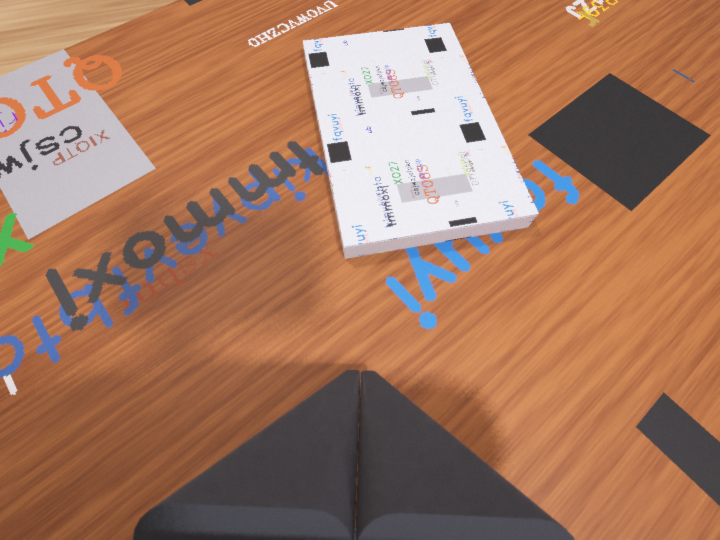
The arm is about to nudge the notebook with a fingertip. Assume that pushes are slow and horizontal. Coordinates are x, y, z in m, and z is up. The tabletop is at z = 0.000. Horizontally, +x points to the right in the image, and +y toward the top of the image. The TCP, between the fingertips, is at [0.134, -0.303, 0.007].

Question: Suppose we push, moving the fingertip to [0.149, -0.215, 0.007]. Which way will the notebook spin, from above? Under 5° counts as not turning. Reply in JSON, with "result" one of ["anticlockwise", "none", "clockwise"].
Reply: {"result": "none"}

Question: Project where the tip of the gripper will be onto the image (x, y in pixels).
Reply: [395, 183]
